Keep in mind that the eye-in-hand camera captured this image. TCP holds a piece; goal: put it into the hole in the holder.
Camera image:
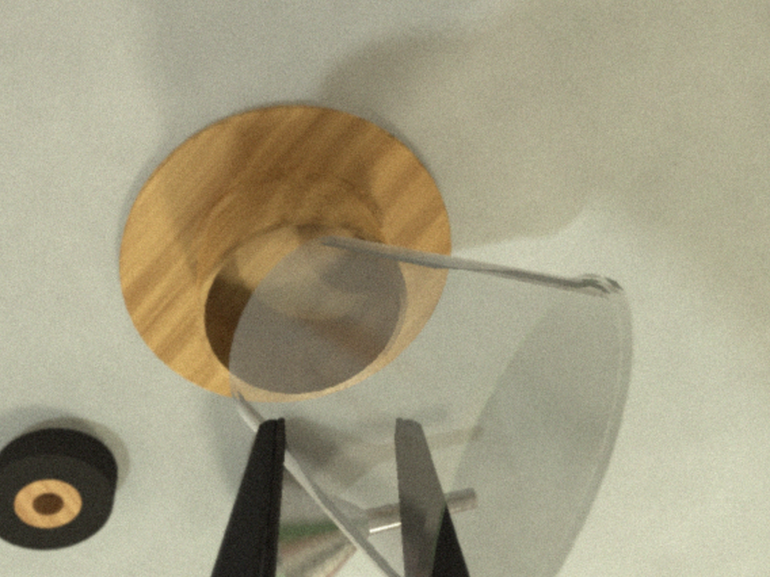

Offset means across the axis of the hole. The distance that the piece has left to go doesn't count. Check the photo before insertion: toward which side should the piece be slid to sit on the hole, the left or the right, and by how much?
The left, 1 mm

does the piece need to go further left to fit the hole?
yes

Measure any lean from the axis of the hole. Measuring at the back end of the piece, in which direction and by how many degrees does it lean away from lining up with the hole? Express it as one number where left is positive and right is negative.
-34.7°

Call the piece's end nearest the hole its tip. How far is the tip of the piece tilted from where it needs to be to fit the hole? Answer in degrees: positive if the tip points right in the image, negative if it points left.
-34.7°

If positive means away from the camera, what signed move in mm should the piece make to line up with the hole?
+3 mm

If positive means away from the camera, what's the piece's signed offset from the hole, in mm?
-3 mm

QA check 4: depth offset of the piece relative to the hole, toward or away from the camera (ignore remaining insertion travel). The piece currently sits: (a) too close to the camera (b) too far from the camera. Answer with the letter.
a
